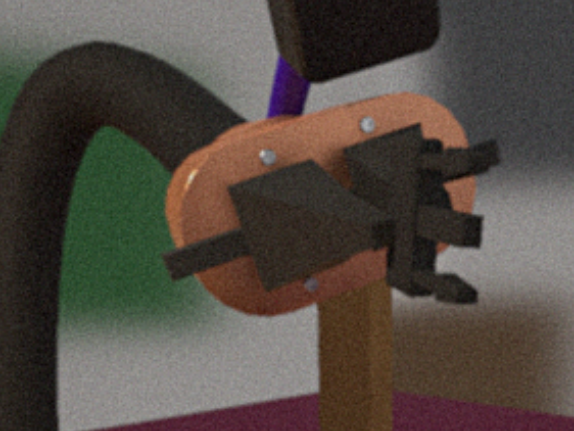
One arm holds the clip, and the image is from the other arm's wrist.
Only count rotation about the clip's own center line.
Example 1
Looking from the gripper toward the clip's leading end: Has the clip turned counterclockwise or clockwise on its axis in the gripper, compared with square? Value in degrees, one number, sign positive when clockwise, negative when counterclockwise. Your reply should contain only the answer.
-19.6
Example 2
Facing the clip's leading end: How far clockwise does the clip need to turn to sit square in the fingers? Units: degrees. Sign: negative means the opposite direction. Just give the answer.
-19.6
